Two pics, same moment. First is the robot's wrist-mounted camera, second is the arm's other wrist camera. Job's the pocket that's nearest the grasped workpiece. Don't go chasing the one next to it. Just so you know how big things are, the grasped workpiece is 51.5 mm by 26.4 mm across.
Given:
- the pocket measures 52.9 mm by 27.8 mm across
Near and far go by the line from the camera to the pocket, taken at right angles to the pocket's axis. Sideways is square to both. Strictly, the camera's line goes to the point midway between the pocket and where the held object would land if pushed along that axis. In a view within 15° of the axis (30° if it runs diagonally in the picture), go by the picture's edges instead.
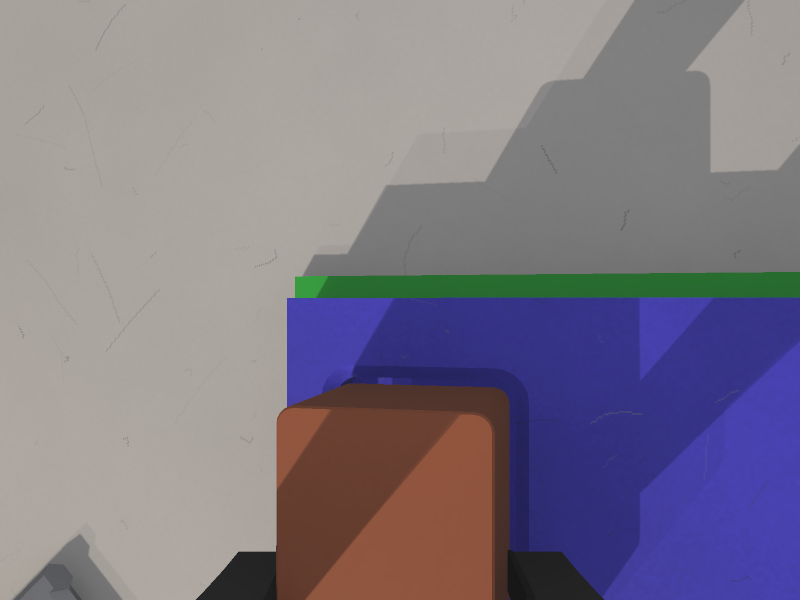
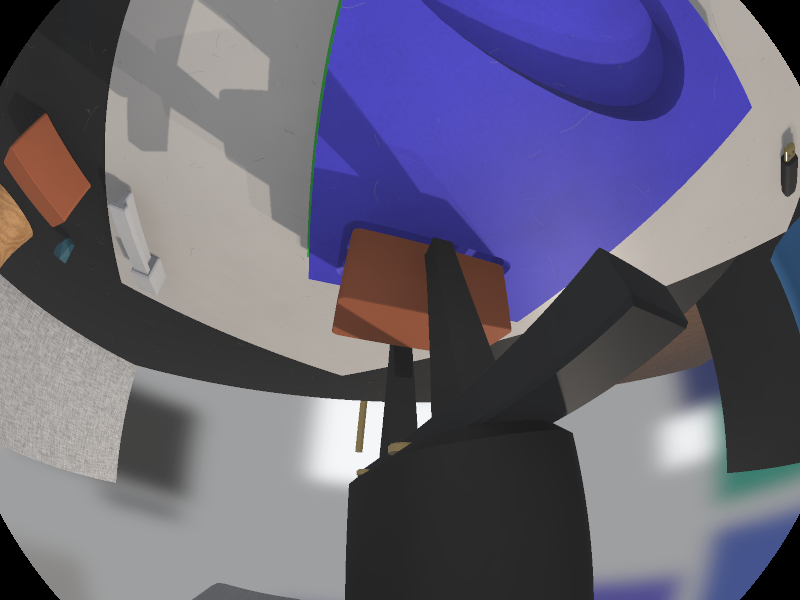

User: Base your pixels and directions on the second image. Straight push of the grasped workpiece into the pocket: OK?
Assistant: Yes. It's lined up and straight, so guide it straight in.
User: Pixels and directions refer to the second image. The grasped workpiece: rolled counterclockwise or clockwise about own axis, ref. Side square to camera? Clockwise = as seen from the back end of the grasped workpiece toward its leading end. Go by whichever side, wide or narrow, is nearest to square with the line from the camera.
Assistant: clockwise
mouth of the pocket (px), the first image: (421, 555)
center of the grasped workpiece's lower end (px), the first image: (421, 556)
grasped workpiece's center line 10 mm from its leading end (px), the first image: (406, 582)
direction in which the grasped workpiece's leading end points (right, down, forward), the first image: [0.23, 0.00, 0.97]
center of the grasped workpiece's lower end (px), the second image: (421, 269)
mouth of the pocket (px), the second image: (421, 269)
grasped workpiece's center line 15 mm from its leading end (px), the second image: (420, 307)
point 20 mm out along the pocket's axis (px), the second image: (419, 321)
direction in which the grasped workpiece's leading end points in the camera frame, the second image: [0.07, -0.86, 0.50]
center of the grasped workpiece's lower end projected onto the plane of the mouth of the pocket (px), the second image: (421, 269)
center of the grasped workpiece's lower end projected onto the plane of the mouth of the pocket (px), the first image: (421, 556)
